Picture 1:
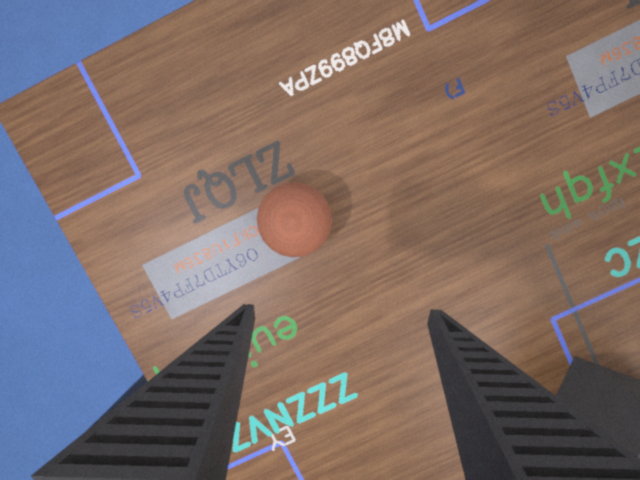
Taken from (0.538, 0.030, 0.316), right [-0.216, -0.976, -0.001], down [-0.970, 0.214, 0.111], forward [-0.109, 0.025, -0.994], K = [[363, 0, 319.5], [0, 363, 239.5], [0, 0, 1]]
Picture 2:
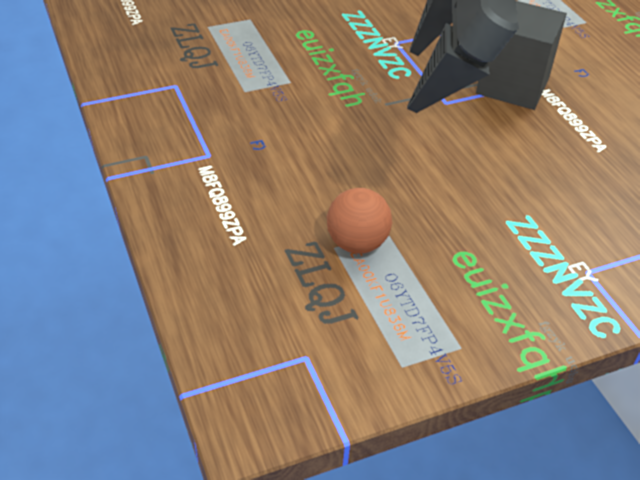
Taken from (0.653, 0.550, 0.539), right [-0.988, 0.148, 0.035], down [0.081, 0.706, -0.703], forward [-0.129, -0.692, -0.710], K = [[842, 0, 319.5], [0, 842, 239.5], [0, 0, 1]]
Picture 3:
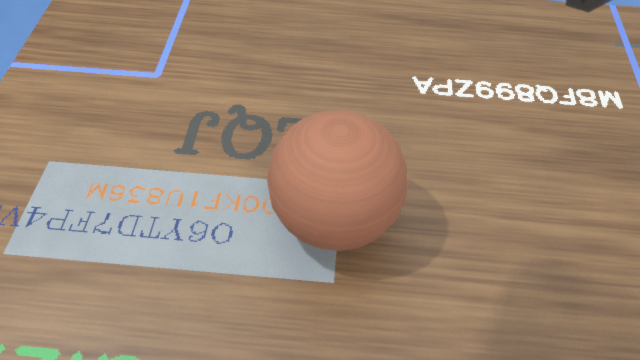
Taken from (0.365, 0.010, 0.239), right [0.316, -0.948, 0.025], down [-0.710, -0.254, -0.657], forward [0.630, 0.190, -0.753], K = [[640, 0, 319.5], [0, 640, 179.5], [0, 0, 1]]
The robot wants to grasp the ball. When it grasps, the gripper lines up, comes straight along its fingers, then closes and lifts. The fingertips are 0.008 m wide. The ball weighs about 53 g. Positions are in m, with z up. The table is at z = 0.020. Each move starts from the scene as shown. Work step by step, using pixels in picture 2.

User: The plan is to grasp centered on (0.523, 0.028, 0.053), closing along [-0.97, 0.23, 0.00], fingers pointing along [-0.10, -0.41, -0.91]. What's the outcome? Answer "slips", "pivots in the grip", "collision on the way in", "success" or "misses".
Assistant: Open fingertips: (318, 193) and (400, 200)
Their height above the table: 0.033 m
Way in: clear.
The fingers overlap it by 0.025 m from their tips.
They meet a corner or a slope.
That's too steep for friction to hold.
Answer: slips

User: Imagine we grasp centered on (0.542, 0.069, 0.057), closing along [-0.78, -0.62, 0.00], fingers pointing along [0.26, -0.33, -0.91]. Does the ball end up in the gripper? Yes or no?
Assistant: Open fingertips: (316, 250) and (374, 207)
Their height above the table: 0.037 m
Way in: a finger hits the ball at (381, 200).
Answer: No

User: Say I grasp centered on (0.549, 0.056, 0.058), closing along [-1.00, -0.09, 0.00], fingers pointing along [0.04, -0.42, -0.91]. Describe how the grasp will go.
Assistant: Open fingertips: (293, 223) and (376, 211)
Their height above the table: 0.038 m
Way in: a finger hits the ball at (380, 207).
Answer: A finger hits the ball on the way in.
